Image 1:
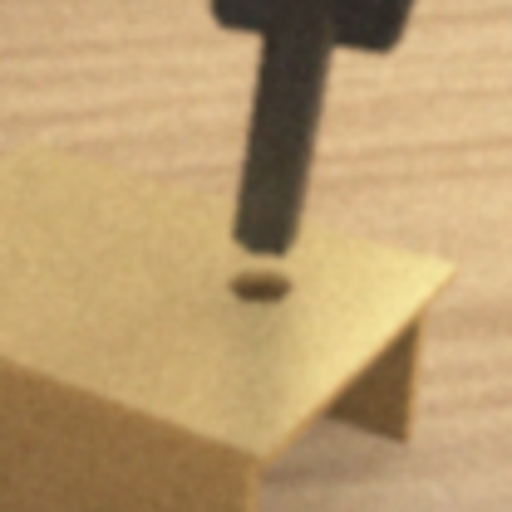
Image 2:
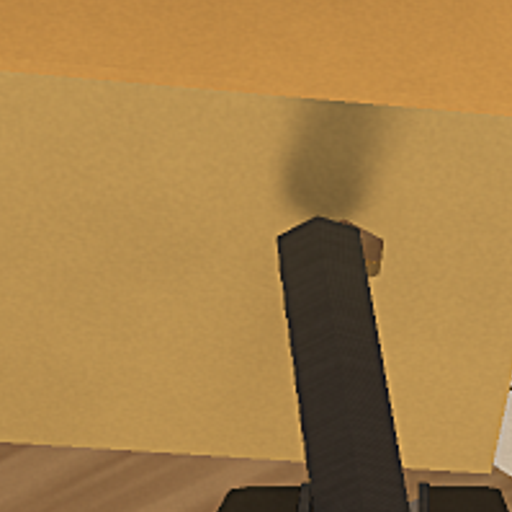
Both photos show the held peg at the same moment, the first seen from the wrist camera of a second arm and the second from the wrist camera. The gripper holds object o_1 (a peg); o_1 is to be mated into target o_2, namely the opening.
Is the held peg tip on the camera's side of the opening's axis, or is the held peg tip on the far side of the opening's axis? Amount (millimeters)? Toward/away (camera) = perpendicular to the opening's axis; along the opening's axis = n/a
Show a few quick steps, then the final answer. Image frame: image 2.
Image 2: tip at [318, 248], opening at [340, 254]
Image 1: tip at [264, 239], opening at [260, 285]
Let g be the gap along the axis, d the offset away from image 2's camera, and s the offset to the right in image 2
s ≈ -2.5 mm
In image 2 it looks -0.5 mm out along the axis: 0.68 g + 0.73 d + 0.01 s = -0.5
In image 1 it looks 7.5 mm out along the axis: 0.86 g - 0.45 d - 0.24 s = 7.5
Solving: g = 5.2 mm, d = -5.5 mm
So: Camera's side, 5.5 mm

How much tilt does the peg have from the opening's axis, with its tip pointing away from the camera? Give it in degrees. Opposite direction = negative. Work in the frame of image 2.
-4

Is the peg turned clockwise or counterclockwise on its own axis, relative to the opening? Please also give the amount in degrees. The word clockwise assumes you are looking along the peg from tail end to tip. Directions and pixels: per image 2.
Counterclockwise, 6 degrees

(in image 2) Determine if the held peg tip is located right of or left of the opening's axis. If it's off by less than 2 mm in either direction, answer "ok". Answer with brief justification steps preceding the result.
Tip at [318, 248], opening at [340, 254]
Gap along the axis ≈ 5.1 mm
Pushed straight in, it lands at [320, 218]
Its miss has a component of 21.7 px left
Scale that way ≈ 8.54 px/mm
Offset = 21.7 / 8.54 = 2.5 mm
So: Left
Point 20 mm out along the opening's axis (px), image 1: [264, 171]
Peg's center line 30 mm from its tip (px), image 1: [292, 73]
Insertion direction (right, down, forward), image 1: [0.02, 0.79, 0.61]
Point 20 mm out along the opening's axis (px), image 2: [335, 378]
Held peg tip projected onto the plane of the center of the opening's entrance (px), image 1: [263, 266]
